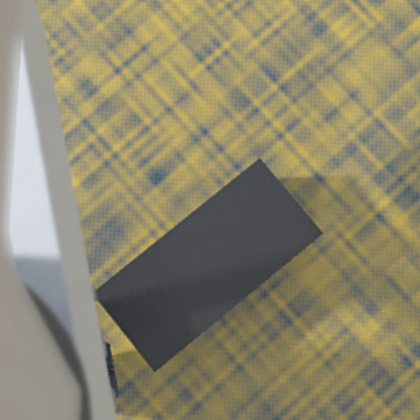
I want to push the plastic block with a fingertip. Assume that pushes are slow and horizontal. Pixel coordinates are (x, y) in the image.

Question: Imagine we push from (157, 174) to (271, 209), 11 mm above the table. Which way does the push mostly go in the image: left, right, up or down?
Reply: right

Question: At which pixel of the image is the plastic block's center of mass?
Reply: (207, 267)

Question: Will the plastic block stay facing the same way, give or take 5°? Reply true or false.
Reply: false
